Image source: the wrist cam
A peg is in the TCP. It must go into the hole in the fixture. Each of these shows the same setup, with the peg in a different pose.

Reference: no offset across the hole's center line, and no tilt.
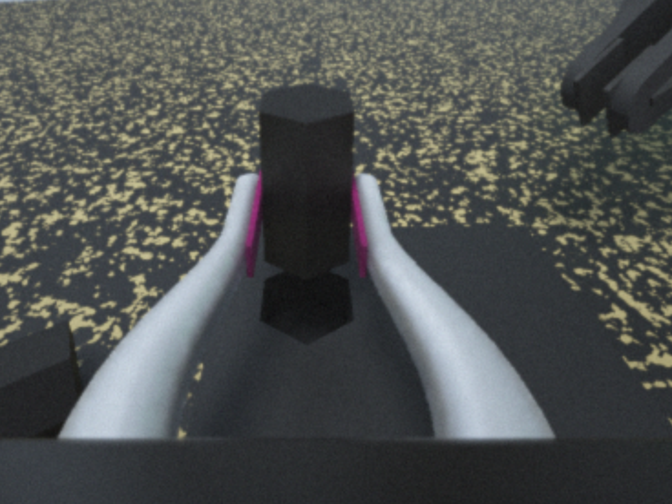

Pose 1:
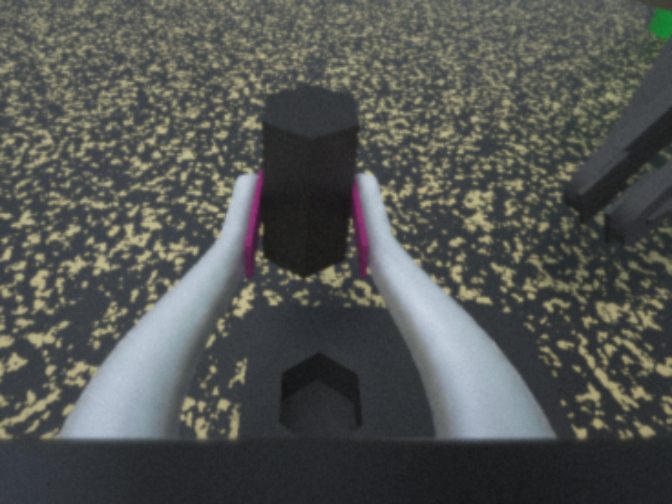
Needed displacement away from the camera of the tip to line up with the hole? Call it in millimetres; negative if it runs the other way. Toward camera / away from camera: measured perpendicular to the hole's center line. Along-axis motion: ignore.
-5.4

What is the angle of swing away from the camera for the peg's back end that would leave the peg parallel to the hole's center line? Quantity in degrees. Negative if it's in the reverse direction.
0
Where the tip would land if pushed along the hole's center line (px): (298, 371)
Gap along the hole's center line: 44.2 mm

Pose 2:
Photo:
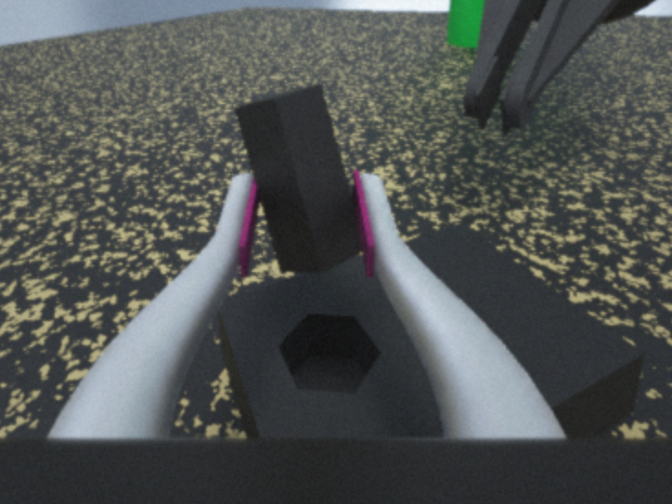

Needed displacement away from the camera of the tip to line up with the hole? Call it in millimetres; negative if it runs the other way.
2.1

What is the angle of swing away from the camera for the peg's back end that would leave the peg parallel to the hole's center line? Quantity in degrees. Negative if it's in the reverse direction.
-13
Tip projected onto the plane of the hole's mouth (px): (325, 358)
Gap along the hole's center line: 25.6 mm

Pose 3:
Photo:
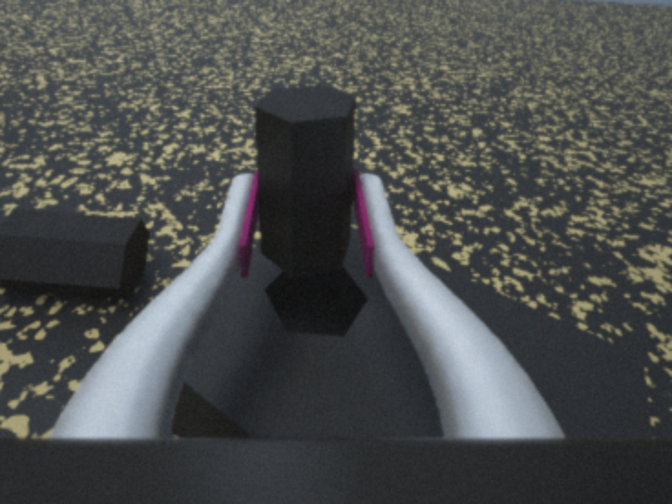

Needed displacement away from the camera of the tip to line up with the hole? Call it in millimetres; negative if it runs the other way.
-0.7

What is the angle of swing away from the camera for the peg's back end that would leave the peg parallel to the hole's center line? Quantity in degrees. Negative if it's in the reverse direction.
0
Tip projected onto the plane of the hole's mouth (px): (303, 290)
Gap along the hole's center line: 11.6 mm

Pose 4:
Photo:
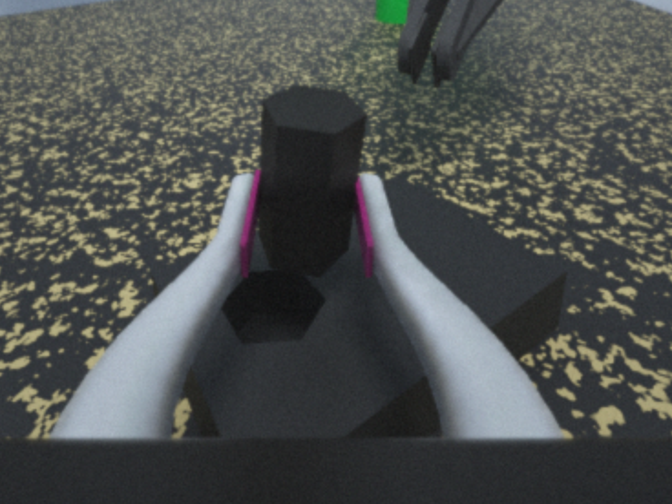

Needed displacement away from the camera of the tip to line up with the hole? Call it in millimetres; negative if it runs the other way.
-3.1

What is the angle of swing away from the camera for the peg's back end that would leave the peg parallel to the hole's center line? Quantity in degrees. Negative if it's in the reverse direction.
8
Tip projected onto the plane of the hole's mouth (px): (304, 289)
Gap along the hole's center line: 11.8 mm
